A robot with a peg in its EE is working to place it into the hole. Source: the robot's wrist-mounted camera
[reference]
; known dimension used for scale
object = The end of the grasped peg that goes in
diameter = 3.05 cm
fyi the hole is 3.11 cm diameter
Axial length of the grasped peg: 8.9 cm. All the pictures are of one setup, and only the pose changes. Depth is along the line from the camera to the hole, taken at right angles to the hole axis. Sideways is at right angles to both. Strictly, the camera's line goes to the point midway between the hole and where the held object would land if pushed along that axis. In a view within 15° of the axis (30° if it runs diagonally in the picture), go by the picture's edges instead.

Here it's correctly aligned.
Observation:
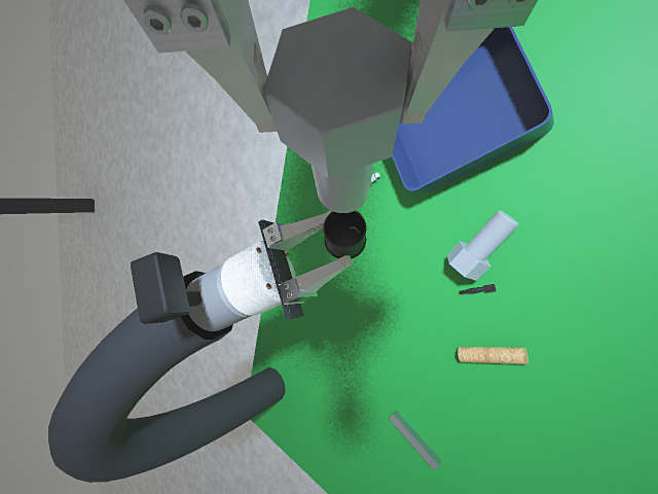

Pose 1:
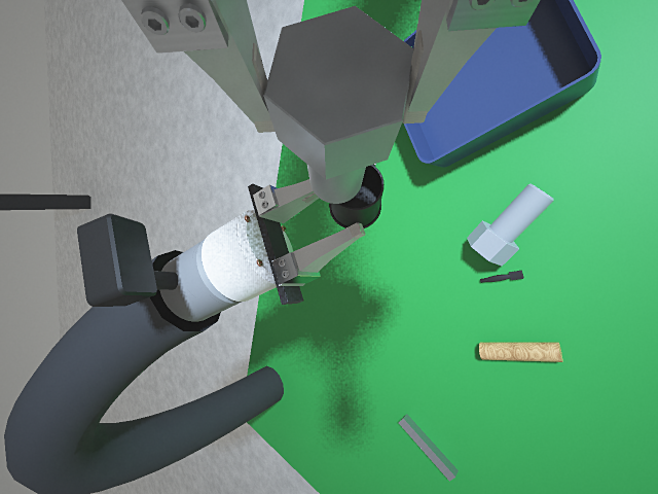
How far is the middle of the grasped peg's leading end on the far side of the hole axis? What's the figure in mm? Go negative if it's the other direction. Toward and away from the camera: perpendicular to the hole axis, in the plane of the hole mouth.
-0.2
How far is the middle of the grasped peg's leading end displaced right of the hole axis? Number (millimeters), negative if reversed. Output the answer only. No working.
-12.1
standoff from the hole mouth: 6.5 mm

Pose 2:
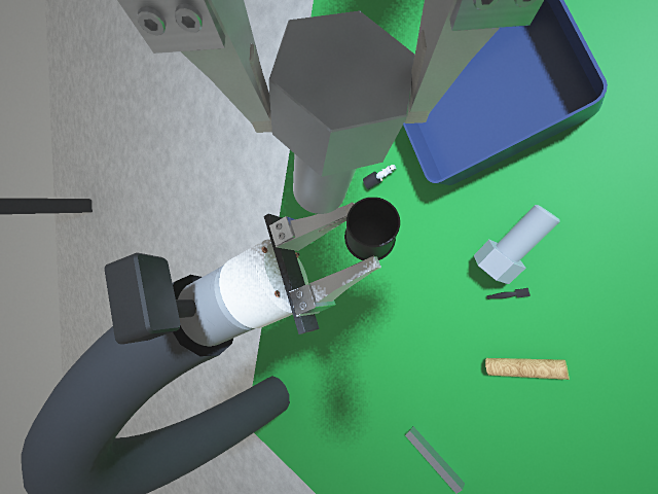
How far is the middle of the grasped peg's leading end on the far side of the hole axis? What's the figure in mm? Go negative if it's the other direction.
12.1
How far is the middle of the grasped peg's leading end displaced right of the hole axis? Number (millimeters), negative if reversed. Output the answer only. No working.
-32.2
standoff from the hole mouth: 19.7 mm

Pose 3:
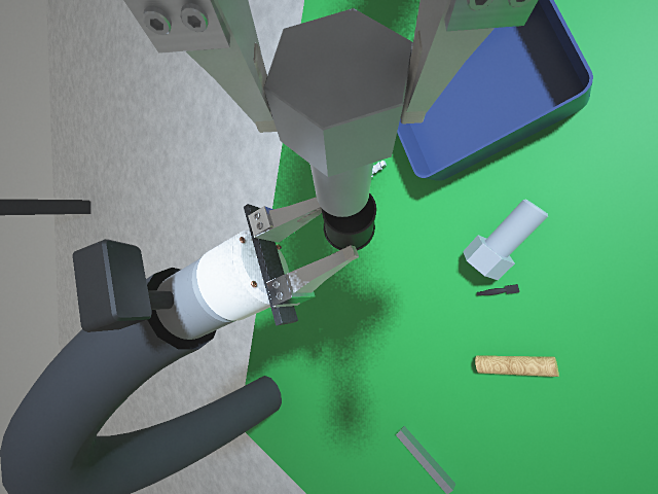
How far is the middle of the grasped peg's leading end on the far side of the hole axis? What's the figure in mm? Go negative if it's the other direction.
4.2
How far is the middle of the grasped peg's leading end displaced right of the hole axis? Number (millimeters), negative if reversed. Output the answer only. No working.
-3.7
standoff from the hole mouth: 12.0 mm

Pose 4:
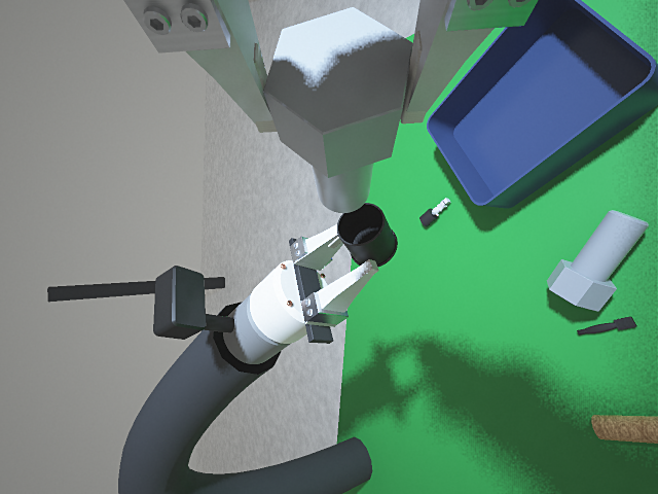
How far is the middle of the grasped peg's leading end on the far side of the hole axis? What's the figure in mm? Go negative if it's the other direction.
1.8
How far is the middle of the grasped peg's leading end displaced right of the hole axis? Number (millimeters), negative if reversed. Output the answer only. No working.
1.6
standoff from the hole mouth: 33.6 mm

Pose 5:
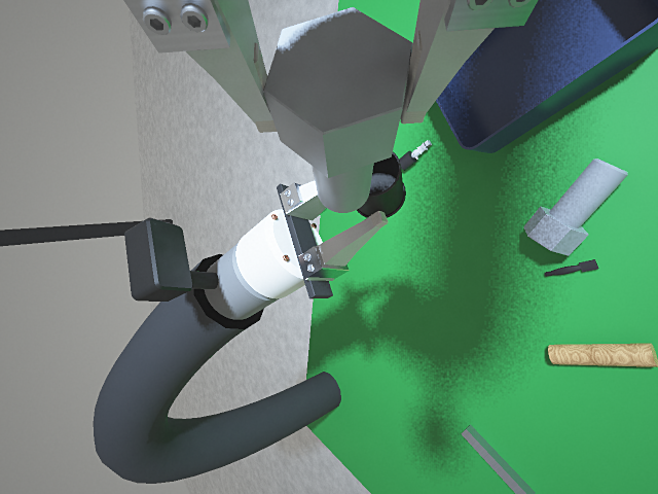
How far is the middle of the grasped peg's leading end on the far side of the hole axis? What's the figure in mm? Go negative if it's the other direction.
-7.0
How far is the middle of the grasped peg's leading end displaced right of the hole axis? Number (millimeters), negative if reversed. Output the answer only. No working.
-19.5
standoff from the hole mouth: 2.8 mm

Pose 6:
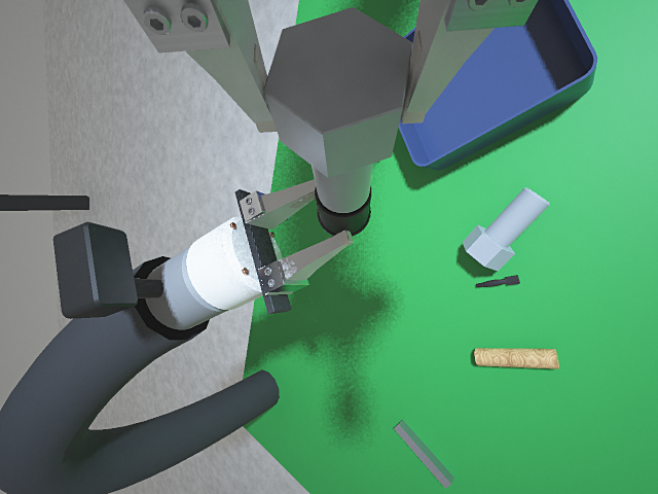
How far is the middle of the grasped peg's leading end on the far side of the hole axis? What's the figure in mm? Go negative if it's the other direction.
0.1
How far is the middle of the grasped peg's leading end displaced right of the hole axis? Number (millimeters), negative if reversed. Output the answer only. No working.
0.2
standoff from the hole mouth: 1.2 mm

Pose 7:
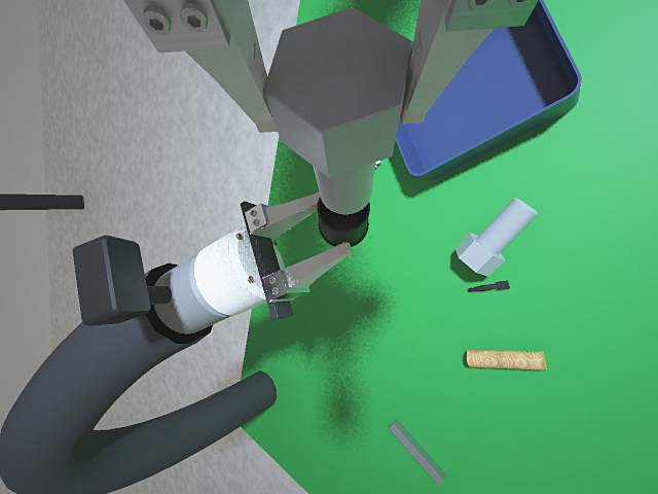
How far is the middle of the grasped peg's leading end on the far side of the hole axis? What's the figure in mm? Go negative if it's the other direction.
2.2
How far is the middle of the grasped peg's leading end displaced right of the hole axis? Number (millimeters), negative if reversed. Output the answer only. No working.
1.5
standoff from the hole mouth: 16.9 mm
